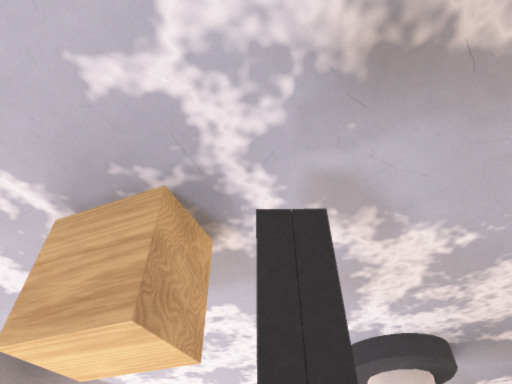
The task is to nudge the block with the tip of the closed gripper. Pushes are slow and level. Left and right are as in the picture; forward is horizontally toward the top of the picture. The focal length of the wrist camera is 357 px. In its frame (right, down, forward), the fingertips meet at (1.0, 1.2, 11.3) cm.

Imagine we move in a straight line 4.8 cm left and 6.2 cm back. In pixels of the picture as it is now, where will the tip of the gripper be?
(171, 314)

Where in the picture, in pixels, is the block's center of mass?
(121, 285)

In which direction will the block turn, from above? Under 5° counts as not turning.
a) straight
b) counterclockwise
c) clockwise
c

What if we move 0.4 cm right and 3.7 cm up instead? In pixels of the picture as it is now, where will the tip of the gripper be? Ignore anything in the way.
(314, 349)

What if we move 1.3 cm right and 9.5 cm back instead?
(301, 342)

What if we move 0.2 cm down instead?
(288, 223)

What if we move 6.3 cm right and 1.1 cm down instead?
(474, 202)

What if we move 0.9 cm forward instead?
(291, 209)

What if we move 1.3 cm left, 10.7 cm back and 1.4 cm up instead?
(251, 378)
